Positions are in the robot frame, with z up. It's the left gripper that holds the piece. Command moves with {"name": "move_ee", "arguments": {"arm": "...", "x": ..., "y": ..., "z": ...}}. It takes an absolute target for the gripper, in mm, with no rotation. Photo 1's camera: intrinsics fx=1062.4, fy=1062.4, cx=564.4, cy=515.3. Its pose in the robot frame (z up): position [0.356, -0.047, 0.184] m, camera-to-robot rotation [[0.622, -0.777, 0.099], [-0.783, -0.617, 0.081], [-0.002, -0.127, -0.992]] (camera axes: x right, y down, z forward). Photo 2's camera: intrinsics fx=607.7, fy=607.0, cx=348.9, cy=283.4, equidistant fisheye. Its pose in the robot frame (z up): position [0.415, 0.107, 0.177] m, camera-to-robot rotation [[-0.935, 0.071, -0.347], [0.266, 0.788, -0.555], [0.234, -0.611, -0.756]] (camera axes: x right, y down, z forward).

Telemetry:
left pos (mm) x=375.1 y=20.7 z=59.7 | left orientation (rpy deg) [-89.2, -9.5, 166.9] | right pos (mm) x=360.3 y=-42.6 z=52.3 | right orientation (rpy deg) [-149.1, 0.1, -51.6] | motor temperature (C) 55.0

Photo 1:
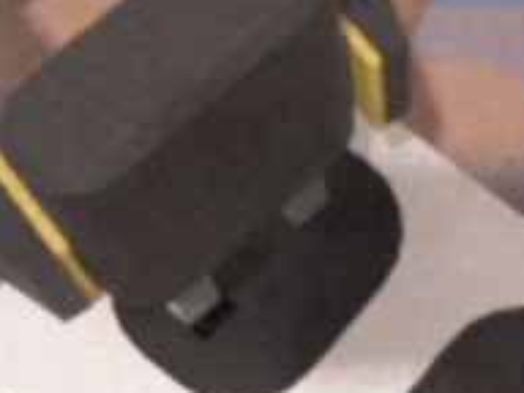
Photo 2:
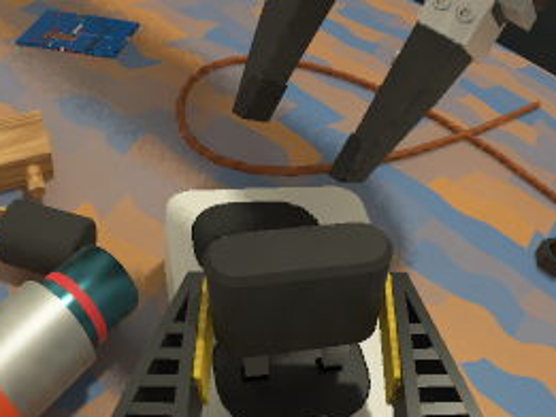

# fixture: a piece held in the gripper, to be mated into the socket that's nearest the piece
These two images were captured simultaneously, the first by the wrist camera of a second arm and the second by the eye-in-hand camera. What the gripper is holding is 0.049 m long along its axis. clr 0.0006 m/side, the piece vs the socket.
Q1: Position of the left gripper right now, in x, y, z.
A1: x=375.1 y=20.7 z=59.7

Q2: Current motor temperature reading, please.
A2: 55.0 C
